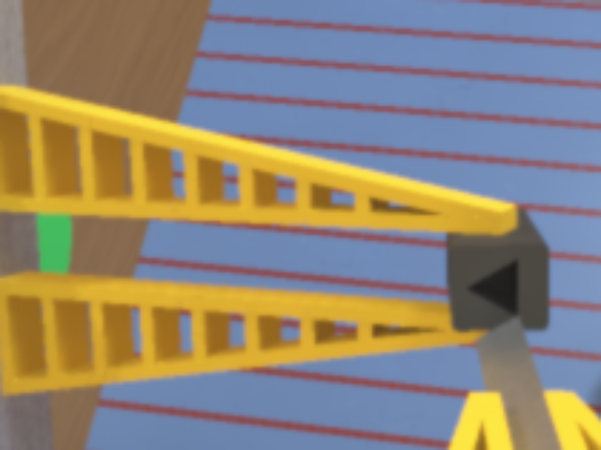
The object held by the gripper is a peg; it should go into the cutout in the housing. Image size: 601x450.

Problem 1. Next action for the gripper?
Swing the peg's rear end 5 deg up in the image, pivoting on its tip. Move the peg 0.6 mm left and 8.7 mm up in the image. Then guide it straight in.
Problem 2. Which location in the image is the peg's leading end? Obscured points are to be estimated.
(503, 338)
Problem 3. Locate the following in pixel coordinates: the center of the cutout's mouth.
(500, 288)
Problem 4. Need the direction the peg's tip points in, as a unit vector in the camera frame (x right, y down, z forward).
[-0.01, -0.27, 0.96]
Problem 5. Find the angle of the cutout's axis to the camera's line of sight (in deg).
12 deg
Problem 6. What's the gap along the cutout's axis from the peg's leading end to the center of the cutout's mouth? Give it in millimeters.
Unclear when looking along the axis: about 0 to 20 mm. A side view would help.
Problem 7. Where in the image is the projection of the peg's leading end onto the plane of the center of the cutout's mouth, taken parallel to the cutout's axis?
(503, 335)
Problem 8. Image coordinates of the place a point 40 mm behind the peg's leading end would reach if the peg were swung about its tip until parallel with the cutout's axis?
(522, 405)
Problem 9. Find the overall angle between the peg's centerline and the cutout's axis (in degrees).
5 deg
